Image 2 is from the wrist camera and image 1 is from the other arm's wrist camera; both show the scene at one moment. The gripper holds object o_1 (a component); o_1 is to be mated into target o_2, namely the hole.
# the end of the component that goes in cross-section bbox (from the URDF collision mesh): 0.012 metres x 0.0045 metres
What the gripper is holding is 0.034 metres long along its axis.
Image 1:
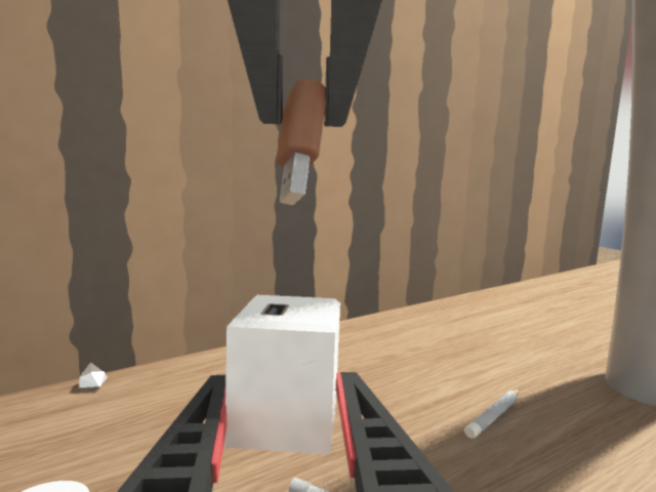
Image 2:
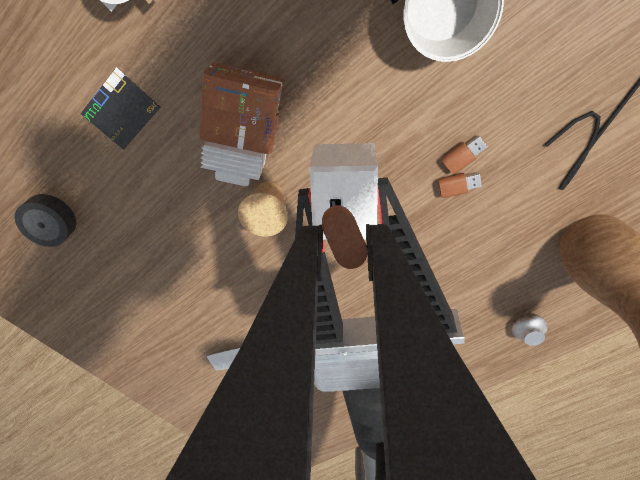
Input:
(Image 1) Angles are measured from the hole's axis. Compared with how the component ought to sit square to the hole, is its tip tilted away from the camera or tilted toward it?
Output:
Toward it
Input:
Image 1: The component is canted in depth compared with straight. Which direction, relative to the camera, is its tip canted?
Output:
Toward the camera
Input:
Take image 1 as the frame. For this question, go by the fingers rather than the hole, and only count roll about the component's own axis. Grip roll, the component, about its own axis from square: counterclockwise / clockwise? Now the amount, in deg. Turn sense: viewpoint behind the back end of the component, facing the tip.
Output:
22° counterclockwise
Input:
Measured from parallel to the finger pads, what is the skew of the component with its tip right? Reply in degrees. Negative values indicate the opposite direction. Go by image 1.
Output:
-3
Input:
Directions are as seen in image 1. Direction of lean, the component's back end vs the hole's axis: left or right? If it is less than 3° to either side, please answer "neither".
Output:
Right
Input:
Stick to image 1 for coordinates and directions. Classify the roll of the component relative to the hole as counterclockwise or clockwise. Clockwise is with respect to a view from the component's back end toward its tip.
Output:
Counterclockwise
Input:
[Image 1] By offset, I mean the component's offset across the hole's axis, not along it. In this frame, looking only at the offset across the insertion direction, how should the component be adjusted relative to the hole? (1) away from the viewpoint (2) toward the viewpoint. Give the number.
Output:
2
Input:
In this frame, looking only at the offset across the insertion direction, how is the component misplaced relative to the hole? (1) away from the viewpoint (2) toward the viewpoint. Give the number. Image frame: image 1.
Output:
1
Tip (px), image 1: [291, 198]
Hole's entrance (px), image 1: [275, 309]
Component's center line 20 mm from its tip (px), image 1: [300, 135]
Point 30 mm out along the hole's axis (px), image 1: [278, 203]
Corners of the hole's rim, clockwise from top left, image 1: [270, 304], [286, 305], [280, 315], [263, 314]
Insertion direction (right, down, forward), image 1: [-0.04, 0.99, 0.12]
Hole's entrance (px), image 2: [335, 212]
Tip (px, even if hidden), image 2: [340, 228]
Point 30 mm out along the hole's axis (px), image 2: [333, 245]
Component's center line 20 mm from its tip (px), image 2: [343, 234]
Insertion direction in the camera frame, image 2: [0.05, -0.46, 0.88]
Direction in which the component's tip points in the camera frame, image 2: [0.01, -0.12, 0.99]
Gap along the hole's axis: 31.2 mm
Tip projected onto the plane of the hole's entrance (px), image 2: [341, 195]
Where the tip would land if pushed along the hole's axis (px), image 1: [288, 304]
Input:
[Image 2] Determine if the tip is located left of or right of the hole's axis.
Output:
Right
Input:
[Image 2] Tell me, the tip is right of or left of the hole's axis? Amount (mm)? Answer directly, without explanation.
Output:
2.4 mm right
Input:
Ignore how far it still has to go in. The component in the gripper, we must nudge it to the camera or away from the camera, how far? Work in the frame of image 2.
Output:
Away from the camera, 7.7 mm.
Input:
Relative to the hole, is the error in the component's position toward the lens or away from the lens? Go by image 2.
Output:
Toward the lens
